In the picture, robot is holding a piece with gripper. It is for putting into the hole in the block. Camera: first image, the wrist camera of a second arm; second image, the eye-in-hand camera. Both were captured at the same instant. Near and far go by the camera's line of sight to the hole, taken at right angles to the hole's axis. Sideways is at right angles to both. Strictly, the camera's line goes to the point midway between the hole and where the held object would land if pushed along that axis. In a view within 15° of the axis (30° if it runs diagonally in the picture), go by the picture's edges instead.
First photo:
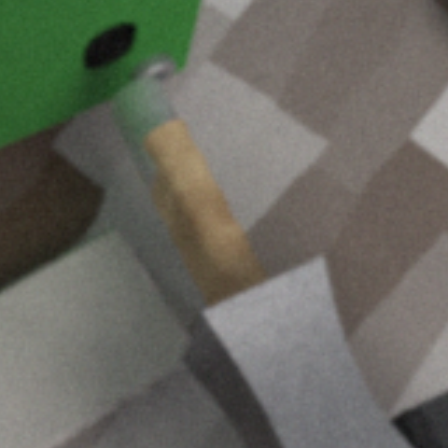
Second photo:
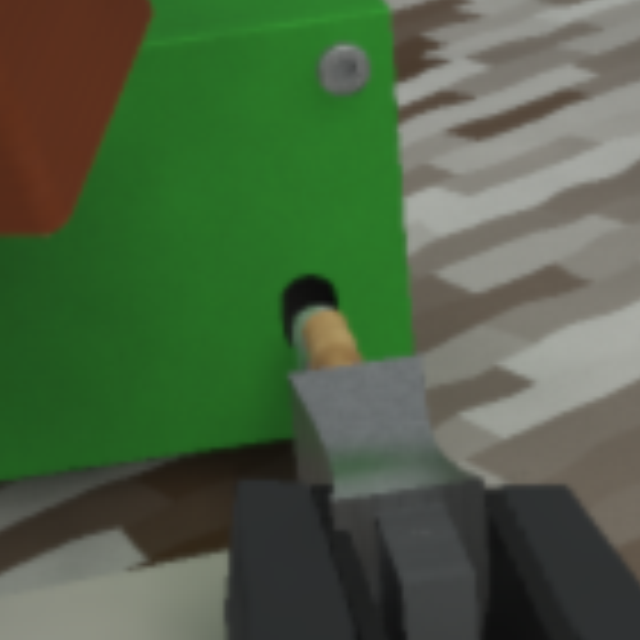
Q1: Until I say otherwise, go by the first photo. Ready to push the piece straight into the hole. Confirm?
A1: Yes. It's lined up and straight, so guide it straight in.
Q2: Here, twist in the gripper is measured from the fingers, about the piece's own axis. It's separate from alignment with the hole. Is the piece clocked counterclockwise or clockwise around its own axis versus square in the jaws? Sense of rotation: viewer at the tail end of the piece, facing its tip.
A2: Counterclockwise
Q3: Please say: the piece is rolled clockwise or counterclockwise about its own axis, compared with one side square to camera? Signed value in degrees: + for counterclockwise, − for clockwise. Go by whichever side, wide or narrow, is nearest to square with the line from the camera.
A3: -14.7
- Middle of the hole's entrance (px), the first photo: [109, 46]
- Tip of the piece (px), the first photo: [133, 96]
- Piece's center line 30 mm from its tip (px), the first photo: [268, 352]
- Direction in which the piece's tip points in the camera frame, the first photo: [-0.43, -0.84, 0.33]
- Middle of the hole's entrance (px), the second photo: [310, 314]
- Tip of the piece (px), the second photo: [318, 341]
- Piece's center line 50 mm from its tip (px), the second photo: [418, 598]
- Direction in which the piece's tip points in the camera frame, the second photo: [-0.07, -0.41, 0.91]
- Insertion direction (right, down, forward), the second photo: [-0.08, -0.41, 0.91]
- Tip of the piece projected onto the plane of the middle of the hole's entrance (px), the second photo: [308, 316]
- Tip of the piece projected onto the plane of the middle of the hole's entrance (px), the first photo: [107, 48]
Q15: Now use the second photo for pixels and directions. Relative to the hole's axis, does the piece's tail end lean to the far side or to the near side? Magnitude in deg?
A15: 0.0°
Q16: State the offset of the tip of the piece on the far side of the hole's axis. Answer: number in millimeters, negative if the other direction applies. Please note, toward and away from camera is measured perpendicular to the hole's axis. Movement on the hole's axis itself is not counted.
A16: 0.3
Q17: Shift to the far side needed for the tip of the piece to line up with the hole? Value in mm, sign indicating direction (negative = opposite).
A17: -0.3
